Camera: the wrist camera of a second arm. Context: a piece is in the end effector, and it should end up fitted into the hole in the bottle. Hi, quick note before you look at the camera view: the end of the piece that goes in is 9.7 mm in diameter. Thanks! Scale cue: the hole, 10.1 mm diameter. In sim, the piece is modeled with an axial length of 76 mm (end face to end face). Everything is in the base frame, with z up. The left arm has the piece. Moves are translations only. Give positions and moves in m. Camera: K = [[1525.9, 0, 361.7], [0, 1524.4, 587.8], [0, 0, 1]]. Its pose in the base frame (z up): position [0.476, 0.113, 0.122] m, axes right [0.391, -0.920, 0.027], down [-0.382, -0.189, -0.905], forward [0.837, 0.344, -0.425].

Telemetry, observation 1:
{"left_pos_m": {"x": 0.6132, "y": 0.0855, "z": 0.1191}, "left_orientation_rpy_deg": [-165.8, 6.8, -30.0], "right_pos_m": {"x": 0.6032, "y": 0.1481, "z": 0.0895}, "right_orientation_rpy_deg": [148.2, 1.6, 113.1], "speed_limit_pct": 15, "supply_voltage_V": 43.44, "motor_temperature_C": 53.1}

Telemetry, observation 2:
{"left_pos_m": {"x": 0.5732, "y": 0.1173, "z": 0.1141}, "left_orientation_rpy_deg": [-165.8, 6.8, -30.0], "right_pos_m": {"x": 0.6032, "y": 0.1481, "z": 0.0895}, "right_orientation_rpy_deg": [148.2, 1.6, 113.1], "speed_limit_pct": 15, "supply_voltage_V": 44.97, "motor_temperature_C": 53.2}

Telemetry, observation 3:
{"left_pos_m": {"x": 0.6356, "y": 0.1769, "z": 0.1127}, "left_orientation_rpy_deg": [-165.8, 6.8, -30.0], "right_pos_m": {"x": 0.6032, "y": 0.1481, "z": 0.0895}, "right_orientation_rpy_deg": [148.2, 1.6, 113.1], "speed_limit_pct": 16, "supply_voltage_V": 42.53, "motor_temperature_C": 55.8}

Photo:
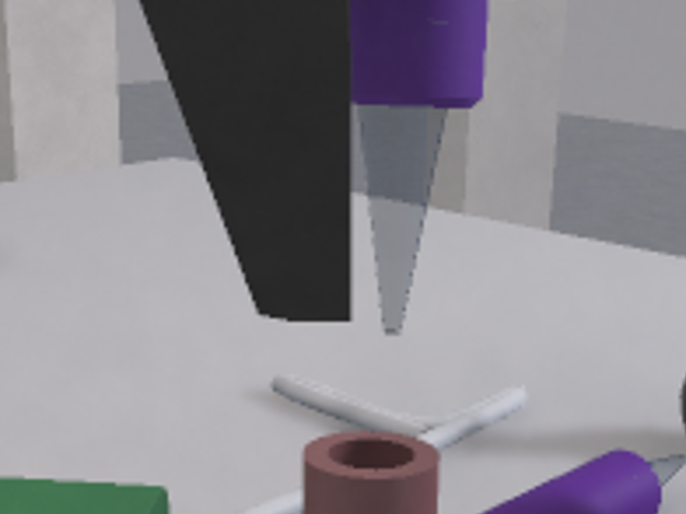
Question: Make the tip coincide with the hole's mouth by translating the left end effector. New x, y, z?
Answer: {"x": 0.6328, "y": 0.1778, "z": 0.0991}
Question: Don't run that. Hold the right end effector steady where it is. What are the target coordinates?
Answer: {"x": 0.6032, "y": 0.1481, "z": 0.0895}
